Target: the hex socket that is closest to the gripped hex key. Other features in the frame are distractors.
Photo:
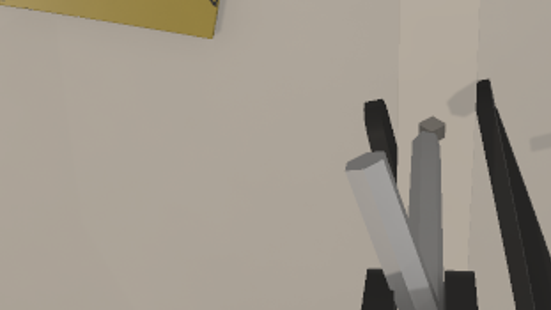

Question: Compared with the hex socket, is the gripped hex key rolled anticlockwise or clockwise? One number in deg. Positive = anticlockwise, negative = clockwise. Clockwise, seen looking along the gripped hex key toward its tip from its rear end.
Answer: 19

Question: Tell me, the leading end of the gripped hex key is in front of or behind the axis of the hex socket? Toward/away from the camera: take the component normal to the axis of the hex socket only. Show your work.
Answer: Tip at (426, 143), hex socket at (432, 130)
Gap along the axis ≈ 11.5 mm
Pushed straight in, it lands at (426, 123)
Its miss has a component of 6.7 px toward the viewer
Scale that way ≈ 3.96 px/mm
Offset = 6.7 / 3.96 = 1.7 mm
So: in front

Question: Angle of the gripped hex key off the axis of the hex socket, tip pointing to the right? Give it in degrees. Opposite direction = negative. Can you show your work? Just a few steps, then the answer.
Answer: Tip at (426, 143)
50 mm back along its center line: (424, 242)
If it were straight, that would be at (424, 256)
The difference has a component of 0.5 px to the right
At about 5.75 px/mm, that's 0.5 / 5.75 = 0.1 mm
Its rear end leans asin(0.1 / 50) = 0° that way
So: 0

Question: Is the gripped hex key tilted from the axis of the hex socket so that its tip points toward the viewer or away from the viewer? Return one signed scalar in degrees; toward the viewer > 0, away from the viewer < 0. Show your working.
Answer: Tip at (426, 143)
50 mm back along its center line: (424, 242)
If it were straight, that would be at (424, 256)
The difference has a component of 13.3 px toward the viewer
At about 4.99 px/mm, that's 13.3 / 4.99 = 2.7 mm
Its rear end leans asin(2.7 / 50) = 3° that way, so its tip points away from the viewer
So: -3

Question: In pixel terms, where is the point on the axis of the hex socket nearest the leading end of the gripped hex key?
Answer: (432, 150)
